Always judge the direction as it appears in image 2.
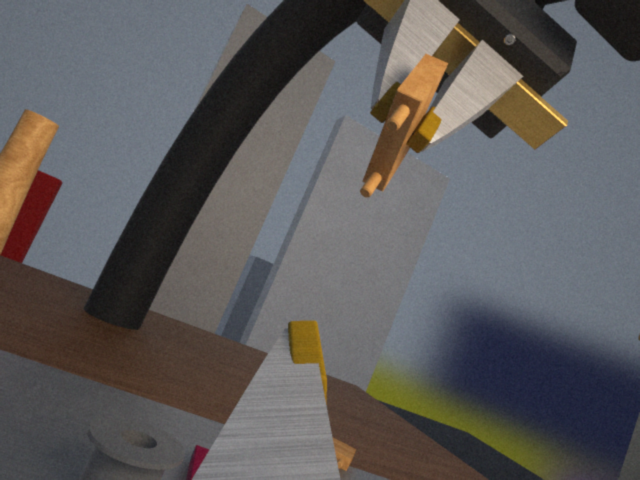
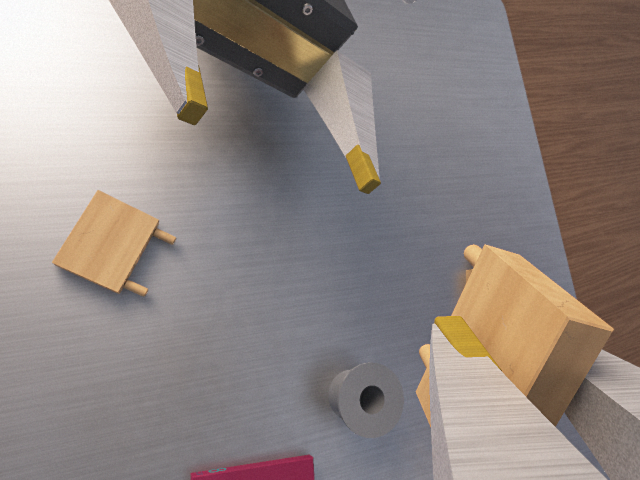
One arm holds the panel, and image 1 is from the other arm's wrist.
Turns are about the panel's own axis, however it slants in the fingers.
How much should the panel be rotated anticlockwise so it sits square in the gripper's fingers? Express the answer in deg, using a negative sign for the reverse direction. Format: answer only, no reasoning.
+17

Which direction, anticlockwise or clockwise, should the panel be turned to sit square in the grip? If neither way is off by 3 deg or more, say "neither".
Anticlockwise

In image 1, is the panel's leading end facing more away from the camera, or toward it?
Toward
